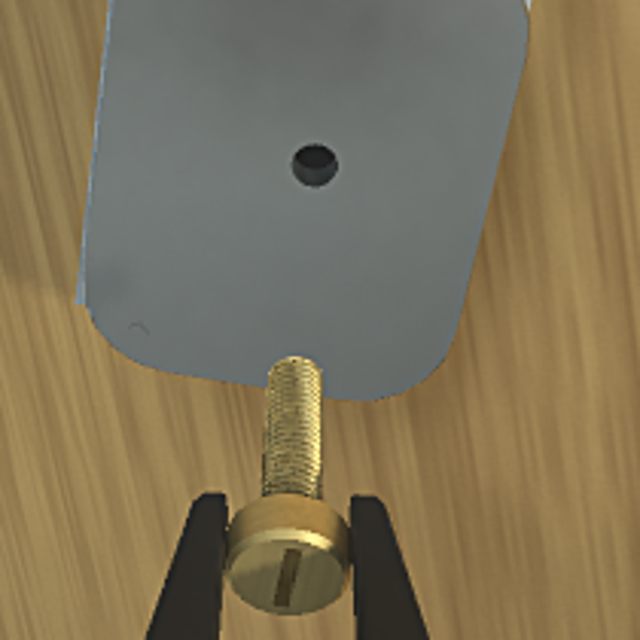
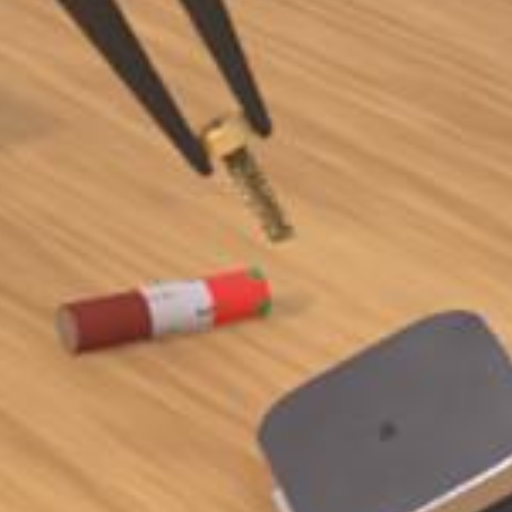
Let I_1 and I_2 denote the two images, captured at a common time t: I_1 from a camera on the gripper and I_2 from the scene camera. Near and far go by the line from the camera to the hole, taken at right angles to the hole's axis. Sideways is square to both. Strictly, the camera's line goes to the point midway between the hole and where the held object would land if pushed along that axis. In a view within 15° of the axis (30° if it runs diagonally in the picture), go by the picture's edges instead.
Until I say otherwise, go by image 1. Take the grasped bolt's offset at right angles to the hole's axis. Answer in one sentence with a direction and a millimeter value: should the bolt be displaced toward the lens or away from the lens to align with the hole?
It should be displaced 4 mm toward the lens.
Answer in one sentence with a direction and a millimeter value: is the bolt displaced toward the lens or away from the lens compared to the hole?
It is displaced 4 mm away from the lens.
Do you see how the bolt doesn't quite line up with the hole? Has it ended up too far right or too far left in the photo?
It's ended up too far left.
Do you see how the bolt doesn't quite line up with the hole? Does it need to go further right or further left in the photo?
It needs to go further right.
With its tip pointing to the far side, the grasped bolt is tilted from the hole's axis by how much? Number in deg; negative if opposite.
-9
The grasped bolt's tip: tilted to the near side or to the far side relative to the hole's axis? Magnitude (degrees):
9° to the near side
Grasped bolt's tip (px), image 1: (295, 376)
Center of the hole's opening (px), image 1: (314, 165)
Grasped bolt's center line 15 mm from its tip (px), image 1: (290, 502)
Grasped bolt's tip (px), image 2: (284, 239)
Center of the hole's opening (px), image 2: (387, 431)
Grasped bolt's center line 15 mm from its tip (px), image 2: (239, 162)
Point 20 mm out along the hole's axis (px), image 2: (336, 341)
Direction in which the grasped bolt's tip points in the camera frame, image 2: [0.43, 0.77, 0.48]
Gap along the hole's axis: 39 mm
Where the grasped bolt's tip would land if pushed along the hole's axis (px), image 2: (384, 418)
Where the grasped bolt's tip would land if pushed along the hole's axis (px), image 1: (301, 199)
